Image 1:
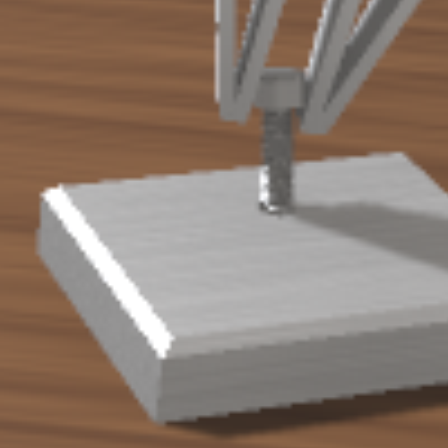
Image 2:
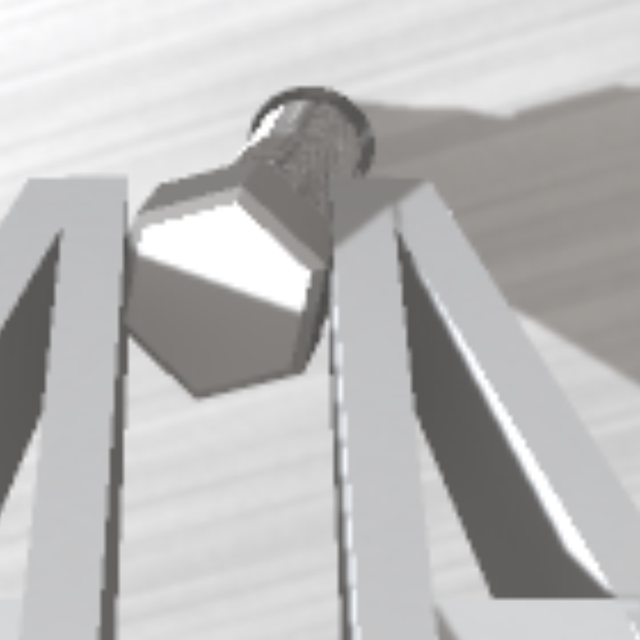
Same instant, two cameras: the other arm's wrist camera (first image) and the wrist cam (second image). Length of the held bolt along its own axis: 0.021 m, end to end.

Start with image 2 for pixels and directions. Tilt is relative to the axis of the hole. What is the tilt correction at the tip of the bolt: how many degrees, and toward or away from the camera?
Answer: 8° toward the camera
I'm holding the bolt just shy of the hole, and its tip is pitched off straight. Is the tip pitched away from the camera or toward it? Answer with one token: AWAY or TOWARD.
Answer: AWAY
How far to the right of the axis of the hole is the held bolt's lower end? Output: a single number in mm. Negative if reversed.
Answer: 0.0
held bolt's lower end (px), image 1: [277, 204]
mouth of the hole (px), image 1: [276, 207]
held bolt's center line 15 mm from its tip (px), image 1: [277, 111]
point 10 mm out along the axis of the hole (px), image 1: [285, 150]
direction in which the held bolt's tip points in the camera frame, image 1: [0.04, 0.95, 0.31]
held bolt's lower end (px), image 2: [309, 149]
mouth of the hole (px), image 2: [311, 144]
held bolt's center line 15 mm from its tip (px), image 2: [246, 250]
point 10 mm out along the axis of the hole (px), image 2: [294, 244]
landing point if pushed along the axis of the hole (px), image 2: [310, 144]
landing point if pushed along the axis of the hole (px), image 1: [276, 207]
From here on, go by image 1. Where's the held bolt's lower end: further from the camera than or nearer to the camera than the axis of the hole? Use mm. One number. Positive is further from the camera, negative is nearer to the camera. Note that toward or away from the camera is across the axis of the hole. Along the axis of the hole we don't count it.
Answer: 0.0
